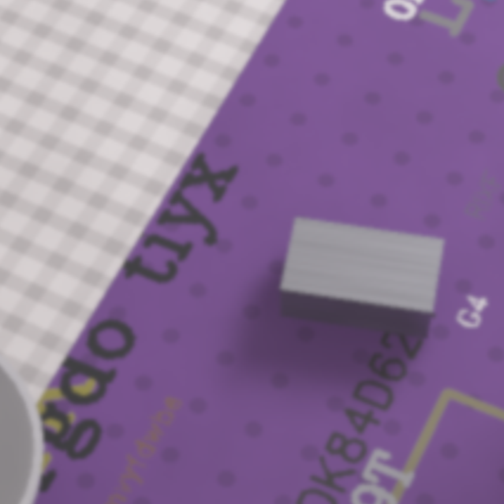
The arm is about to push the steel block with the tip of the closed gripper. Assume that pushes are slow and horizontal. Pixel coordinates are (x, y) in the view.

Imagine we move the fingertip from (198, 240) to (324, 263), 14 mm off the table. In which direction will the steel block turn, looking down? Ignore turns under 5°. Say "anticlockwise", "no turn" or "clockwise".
no turn
